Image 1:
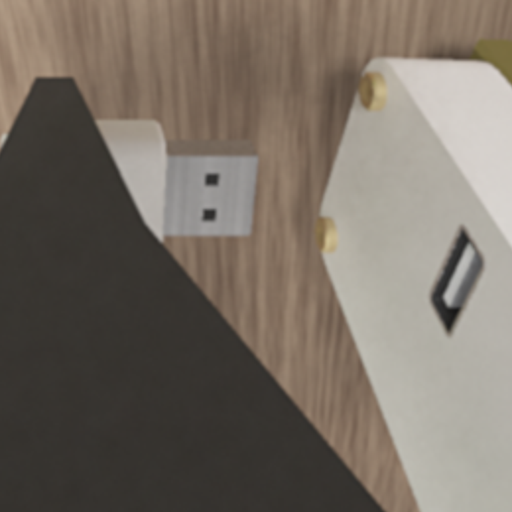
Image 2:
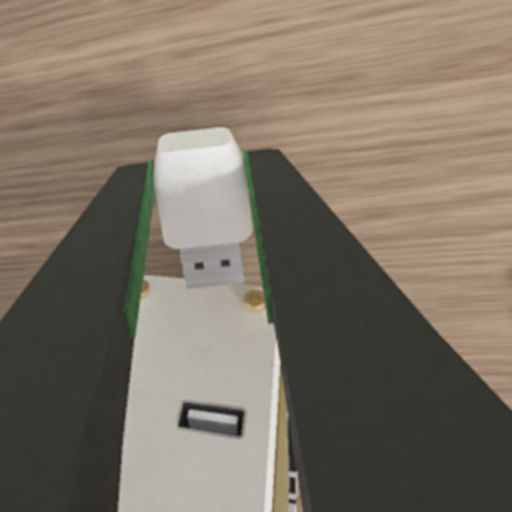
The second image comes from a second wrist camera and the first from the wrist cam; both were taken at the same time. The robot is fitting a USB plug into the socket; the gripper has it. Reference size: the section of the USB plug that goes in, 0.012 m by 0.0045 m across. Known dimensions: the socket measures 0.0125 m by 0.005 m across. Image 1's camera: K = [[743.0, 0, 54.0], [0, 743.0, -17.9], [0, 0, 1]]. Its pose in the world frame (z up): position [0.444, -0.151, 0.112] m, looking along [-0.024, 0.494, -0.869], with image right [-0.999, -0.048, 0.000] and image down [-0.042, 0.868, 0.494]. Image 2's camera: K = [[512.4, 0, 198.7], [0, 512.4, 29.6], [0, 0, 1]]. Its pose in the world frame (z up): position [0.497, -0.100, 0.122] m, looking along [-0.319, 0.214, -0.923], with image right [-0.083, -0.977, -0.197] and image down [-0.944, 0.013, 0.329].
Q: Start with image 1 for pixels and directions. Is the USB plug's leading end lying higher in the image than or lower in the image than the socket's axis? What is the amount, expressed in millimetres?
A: 10.3 mm higher
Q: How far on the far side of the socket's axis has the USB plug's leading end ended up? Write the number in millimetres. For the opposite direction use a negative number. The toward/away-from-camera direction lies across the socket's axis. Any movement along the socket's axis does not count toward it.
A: 9.5
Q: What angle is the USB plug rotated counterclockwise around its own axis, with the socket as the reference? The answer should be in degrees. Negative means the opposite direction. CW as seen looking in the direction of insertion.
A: 11.5
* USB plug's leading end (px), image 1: (250, 187)
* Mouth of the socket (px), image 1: (455, 281)
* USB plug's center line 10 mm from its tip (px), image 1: (174, 187)
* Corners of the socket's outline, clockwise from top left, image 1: (462, 226), (484, 262), (449, 335), (430, 298)
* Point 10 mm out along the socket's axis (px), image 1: (370, 278)
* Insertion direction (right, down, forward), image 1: [1.00, 0.04, 0.02]
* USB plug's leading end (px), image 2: (215, 278)
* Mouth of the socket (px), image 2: (211, 418)
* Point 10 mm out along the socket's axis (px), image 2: (207, 381)
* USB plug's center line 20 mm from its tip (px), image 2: (203, 197)
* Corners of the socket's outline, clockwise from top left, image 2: (183, 401), (244, 410), (241, 437), (177, 427)
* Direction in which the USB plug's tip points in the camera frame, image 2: [0.13, 0.94, 0.31]
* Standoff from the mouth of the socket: 20.8 mm
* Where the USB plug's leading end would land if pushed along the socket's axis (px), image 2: (222, 353)
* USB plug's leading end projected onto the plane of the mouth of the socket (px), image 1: (406, 192)
